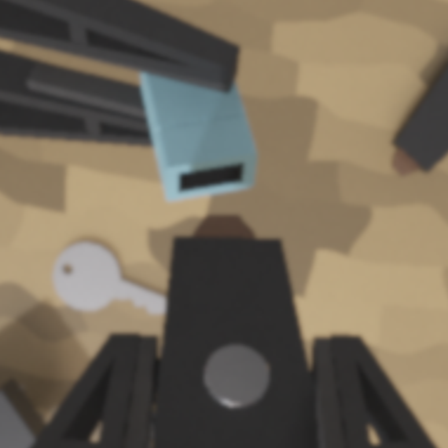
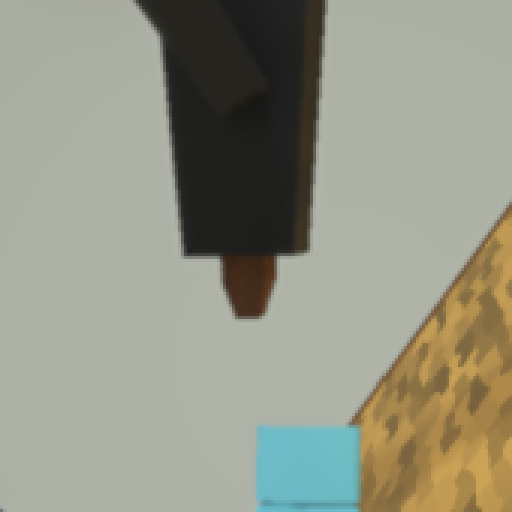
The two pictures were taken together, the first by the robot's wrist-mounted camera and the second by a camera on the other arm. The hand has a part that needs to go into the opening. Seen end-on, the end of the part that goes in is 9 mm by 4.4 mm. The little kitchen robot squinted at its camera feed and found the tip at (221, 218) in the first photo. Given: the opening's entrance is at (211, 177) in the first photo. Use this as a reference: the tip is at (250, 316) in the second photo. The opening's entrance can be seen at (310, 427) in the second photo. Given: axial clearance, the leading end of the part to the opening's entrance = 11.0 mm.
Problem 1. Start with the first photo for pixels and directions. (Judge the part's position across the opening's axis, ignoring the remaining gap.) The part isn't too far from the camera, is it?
No, it isn't.

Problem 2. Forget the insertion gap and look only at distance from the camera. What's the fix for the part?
Move it away from the camera.

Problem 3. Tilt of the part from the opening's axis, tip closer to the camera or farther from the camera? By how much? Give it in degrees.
3 deg farther

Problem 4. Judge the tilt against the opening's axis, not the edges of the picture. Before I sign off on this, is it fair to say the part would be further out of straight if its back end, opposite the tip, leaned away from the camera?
No

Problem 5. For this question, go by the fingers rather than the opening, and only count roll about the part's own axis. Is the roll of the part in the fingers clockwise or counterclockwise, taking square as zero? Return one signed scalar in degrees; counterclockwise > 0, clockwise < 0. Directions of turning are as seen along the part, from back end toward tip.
-7

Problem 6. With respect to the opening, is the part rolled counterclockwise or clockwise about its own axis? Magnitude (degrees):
4 deg clockwise

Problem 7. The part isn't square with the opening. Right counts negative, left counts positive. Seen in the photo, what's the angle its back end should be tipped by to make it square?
-10°

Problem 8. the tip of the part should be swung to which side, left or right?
left

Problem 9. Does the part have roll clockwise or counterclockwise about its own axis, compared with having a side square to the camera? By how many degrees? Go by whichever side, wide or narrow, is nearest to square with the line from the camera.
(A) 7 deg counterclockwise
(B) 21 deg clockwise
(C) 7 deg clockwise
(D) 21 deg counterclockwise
C

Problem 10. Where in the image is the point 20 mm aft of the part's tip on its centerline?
(227, 344)

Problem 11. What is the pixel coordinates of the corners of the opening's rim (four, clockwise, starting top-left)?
(179, 173), (243, 162), (241, 181), (179, 192)

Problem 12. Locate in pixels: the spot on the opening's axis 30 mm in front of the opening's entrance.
(256, 352)

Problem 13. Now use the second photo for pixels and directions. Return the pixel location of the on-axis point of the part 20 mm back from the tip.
(247, 116)

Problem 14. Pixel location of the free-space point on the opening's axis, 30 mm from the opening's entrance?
(315, 135)

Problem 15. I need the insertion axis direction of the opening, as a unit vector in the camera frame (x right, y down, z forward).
[-0.01, 1.00, -0.08]

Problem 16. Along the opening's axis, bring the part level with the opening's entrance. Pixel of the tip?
(248, 426)

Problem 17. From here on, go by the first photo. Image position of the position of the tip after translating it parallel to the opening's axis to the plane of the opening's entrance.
(206, 157)

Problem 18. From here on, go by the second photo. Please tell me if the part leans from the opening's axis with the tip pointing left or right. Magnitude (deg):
2 deg right

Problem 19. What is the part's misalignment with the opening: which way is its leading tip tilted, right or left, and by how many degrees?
Right, 2 degrees
